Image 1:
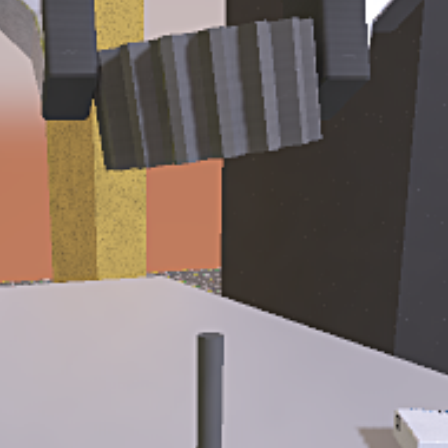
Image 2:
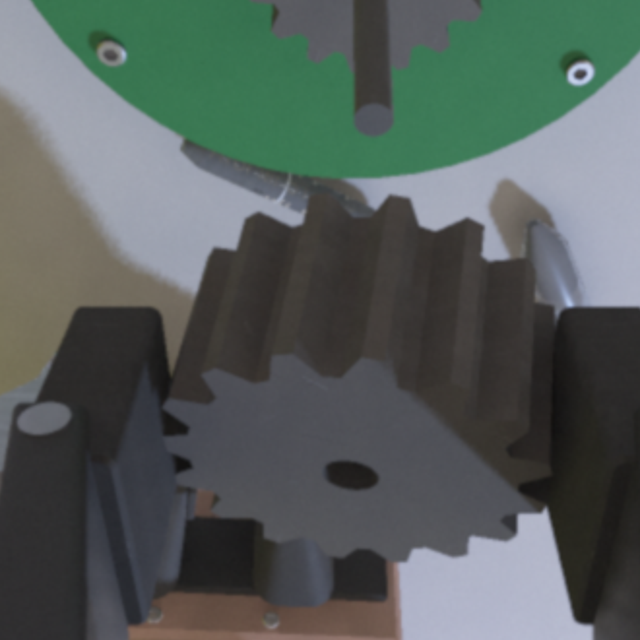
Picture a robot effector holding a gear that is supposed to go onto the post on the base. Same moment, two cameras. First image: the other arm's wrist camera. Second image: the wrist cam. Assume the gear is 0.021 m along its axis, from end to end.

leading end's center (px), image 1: (212, 153)
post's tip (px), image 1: (210, 335)
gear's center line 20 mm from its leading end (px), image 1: (199, 45)
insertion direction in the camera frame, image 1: [0.00, 0.94, 0.34]
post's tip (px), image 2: (373, 120)
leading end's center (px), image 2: (374, 326)
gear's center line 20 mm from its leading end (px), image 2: (351, 467)
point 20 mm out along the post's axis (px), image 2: (375, 222)
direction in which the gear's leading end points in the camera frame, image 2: [0.14, -0.83, 0.54]
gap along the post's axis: 36.9 mm
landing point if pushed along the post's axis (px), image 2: (371, 123)
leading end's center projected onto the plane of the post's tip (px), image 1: (209, 335)
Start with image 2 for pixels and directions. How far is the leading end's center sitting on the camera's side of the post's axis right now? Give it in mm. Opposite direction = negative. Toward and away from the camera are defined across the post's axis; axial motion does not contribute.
-0.6
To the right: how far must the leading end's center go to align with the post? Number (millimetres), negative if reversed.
0.4
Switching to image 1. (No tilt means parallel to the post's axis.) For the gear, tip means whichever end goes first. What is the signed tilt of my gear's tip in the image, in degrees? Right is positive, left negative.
8°
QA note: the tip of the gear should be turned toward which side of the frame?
Left
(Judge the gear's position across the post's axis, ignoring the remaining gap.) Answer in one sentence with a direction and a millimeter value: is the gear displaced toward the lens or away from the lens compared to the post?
It is displaced 0.7 mm toward the lens.
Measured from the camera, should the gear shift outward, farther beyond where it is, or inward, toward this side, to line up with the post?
Outward
